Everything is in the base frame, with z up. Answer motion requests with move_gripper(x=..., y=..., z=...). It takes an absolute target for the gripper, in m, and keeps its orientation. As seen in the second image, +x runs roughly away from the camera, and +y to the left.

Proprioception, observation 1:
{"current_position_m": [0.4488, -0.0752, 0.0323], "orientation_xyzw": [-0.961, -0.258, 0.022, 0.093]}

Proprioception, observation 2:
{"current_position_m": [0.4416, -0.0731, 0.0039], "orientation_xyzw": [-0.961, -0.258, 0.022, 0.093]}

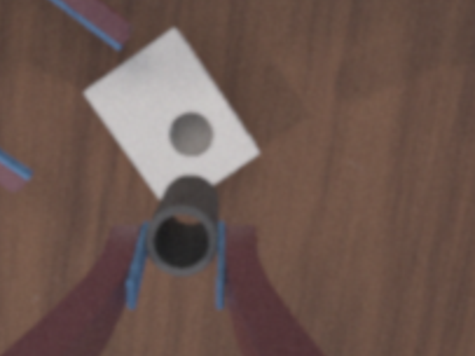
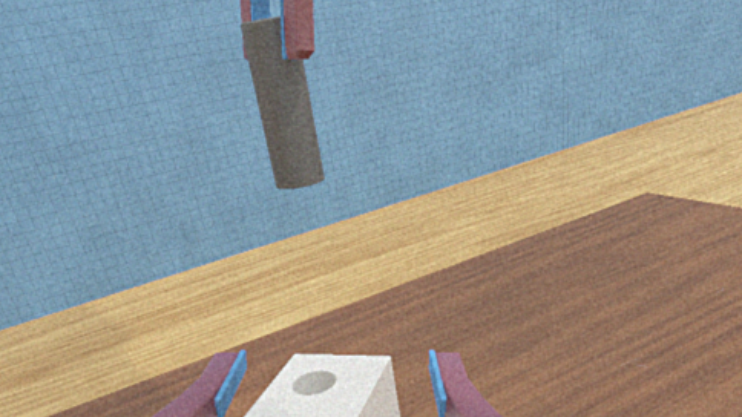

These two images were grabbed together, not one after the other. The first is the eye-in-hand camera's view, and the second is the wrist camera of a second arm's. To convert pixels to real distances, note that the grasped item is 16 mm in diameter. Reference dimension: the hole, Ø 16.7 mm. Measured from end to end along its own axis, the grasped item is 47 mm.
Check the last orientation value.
[-0.961, -0.258, 0.022, 0.093]
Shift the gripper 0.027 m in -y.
move_gripper(x=0.4416, y=-0.1001, z=0.0039)
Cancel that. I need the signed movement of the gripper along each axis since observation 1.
[-0.0072, 0.0021, -0.0284]
